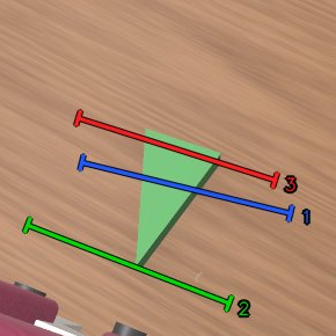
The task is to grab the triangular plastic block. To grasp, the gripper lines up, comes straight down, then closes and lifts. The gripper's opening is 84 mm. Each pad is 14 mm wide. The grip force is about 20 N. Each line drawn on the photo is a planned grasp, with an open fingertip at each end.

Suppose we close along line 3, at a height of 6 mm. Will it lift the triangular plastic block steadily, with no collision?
Yes
